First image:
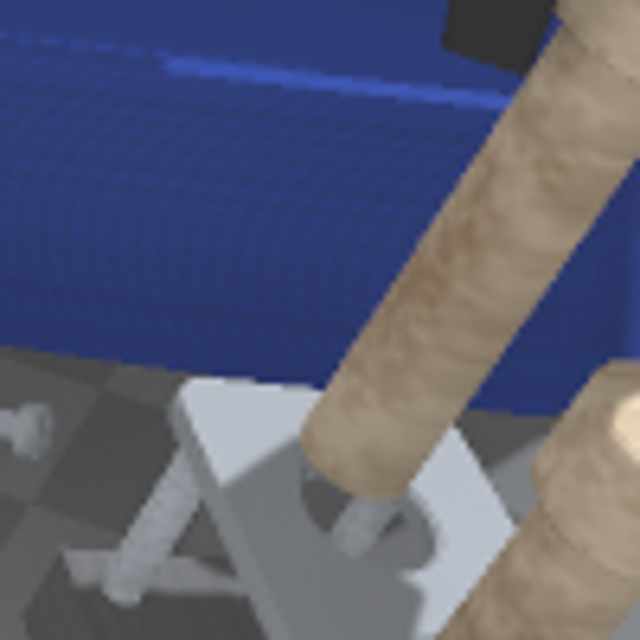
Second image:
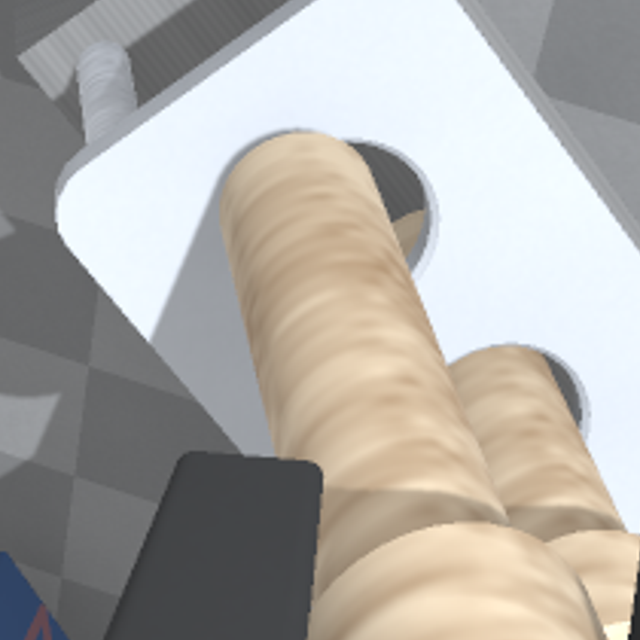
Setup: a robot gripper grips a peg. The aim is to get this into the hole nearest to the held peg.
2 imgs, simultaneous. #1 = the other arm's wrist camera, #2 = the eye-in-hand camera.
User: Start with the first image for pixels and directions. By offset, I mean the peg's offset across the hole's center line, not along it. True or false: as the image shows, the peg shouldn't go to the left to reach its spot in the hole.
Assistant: True
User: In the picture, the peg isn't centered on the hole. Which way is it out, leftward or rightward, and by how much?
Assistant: Leftward, 4.9 mm
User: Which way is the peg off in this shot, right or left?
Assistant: It's off to the left.
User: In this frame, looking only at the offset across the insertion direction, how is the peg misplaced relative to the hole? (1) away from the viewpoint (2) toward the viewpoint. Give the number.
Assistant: 1
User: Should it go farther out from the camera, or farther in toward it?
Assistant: Farther in toward the camera, 3.4 mm.
